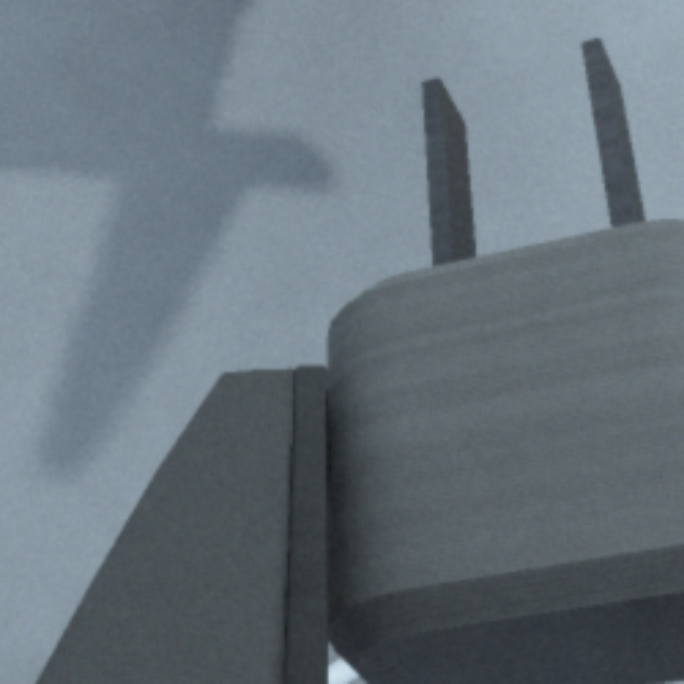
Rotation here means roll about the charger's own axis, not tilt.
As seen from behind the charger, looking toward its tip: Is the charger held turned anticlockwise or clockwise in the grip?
Anticlockwise
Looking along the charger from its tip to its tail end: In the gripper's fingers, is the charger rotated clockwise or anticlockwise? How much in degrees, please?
Clockwise, 19 deg
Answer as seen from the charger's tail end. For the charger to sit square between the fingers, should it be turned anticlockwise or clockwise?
Clockwise
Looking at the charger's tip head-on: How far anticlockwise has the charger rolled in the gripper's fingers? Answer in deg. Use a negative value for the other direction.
-19
